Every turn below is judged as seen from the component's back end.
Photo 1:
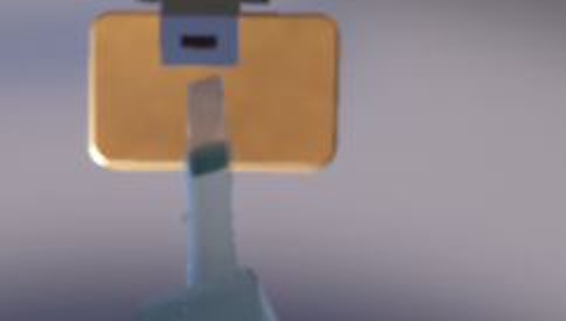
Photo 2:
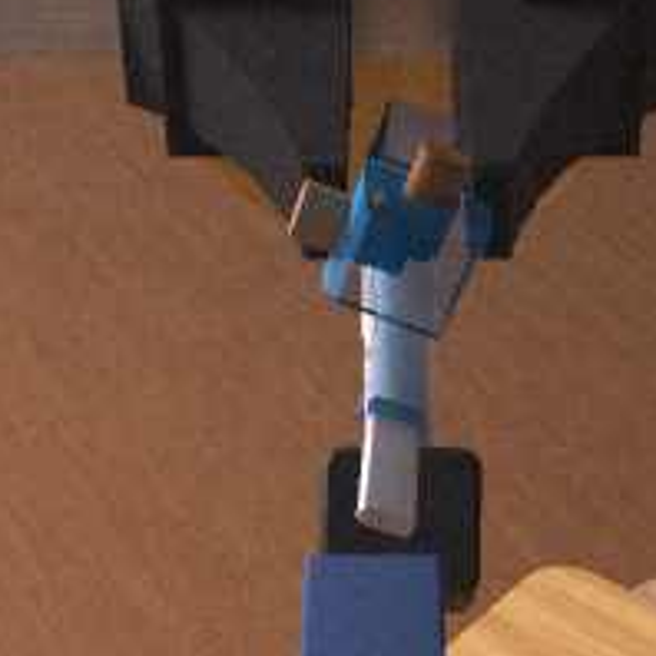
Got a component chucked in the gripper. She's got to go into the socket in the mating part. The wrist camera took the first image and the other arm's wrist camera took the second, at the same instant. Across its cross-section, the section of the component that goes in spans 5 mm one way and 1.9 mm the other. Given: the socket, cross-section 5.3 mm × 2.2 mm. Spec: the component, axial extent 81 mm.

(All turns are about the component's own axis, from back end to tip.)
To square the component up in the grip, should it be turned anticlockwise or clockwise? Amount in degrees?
clockwise, 21°
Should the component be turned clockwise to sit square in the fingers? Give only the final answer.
yes
